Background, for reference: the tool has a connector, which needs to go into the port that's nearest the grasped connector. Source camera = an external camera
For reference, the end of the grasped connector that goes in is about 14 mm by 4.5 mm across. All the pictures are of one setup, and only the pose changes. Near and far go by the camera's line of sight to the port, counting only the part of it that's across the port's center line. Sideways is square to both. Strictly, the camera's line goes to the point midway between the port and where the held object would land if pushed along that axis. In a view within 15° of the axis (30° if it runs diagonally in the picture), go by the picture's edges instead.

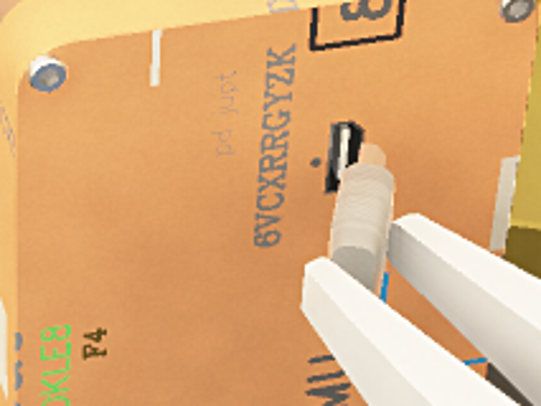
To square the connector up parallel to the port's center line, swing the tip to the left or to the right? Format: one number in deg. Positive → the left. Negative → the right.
21
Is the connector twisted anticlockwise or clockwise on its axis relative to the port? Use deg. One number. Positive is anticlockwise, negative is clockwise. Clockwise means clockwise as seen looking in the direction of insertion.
0
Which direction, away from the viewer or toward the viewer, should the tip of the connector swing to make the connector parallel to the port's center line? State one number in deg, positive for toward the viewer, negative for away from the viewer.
15
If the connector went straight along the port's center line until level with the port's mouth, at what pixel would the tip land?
(359, 154)
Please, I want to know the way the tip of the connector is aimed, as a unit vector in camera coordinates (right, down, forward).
[0.21, -0.59, 0.78]

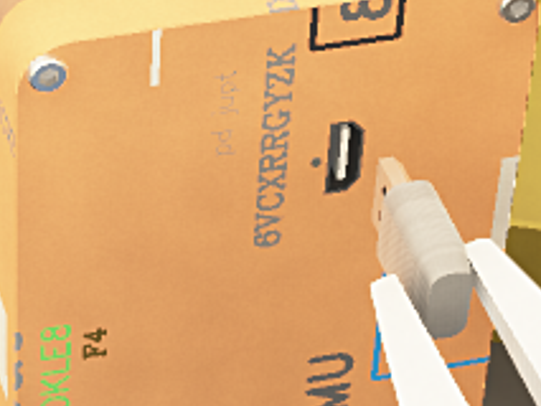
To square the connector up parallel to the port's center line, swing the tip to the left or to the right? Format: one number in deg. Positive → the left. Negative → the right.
1
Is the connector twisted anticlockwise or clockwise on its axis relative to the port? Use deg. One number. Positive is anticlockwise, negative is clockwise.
0
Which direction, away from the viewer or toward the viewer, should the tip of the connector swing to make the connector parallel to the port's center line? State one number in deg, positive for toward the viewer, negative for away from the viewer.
-2
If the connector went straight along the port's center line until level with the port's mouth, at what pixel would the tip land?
(362, 141)
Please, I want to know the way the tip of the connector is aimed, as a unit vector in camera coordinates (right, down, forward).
[-0.24, -0.65, 0.72]

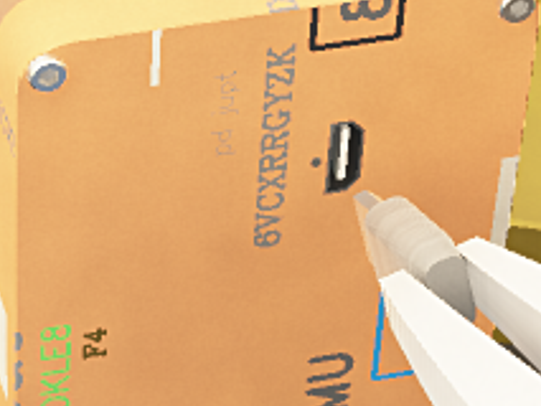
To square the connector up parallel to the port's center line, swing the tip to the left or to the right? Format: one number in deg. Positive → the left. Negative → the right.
-11
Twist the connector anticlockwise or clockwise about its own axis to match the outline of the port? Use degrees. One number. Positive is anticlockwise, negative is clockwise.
-12
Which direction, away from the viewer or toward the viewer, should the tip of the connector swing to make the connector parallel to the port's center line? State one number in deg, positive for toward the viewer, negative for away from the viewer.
11
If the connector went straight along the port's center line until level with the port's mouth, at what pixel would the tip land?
(351, 186)
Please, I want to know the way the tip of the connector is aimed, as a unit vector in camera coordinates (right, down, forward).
[-0.32, -0.40, 0.86]

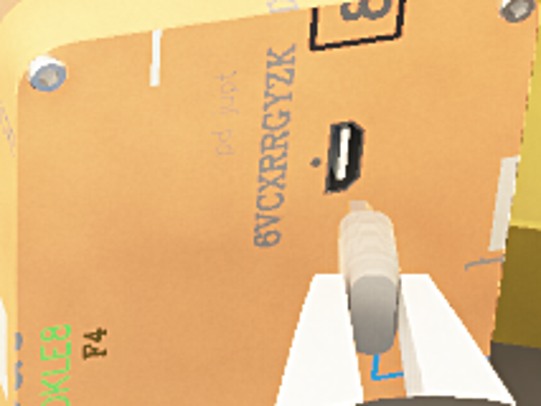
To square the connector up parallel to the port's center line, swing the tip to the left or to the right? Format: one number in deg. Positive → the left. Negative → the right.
8
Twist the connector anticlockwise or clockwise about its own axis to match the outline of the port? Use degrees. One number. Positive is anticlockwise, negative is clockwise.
0
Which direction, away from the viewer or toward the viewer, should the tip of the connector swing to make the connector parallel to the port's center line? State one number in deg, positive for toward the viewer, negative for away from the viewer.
21
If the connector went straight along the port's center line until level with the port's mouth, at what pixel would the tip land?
(340, 195)
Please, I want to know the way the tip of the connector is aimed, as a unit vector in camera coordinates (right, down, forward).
[0.05, -0.43, 0.90]
